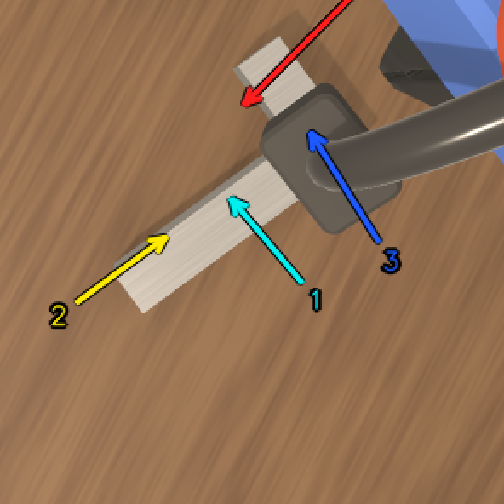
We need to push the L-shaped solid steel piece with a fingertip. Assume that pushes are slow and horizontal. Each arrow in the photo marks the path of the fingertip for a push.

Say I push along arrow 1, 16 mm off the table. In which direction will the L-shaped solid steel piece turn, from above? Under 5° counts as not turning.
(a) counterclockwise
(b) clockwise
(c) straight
b
